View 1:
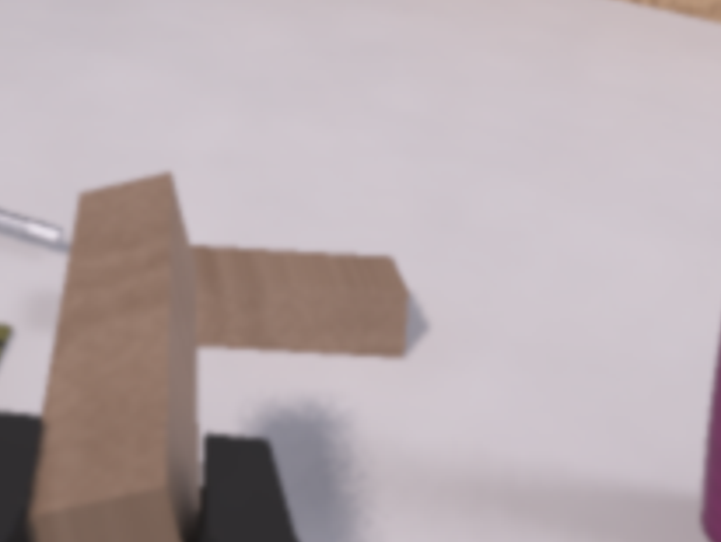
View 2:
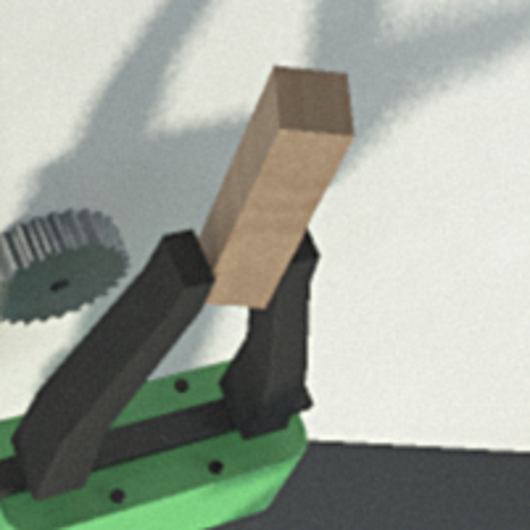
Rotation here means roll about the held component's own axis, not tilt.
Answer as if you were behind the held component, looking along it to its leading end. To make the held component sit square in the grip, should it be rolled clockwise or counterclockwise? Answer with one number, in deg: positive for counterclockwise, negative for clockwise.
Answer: -19

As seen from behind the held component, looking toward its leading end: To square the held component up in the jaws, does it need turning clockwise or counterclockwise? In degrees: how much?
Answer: 19 deg clockwise
